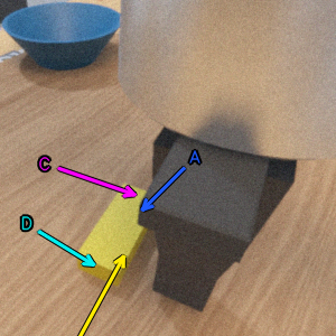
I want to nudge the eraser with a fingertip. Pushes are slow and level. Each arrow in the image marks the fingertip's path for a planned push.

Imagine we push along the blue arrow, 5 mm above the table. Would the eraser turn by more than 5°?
No
